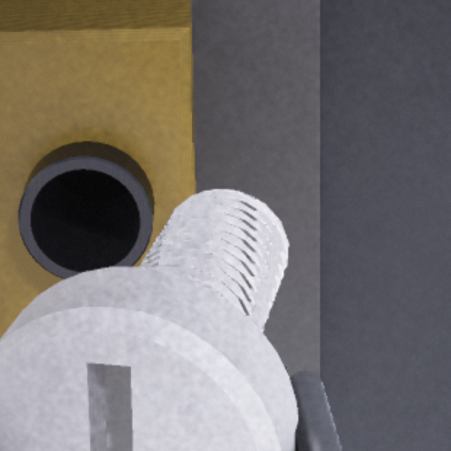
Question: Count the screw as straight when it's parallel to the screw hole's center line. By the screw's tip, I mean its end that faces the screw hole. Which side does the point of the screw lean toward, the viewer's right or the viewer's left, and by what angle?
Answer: The viewer's right, 11.5°
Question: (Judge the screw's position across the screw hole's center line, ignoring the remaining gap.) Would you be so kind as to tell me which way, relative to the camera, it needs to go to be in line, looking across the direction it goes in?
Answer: Away from the camera
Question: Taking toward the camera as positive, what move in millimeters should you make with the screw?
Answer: -15.1 mm
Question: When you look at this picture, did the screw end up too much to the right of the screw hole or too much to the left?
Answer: right
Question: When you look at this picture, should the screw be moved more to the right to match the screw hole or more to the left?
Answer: left
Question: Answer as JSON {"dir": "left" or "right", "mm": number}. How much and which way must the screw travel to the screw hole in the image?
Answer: {"dir": "left", "mm": 24.2}
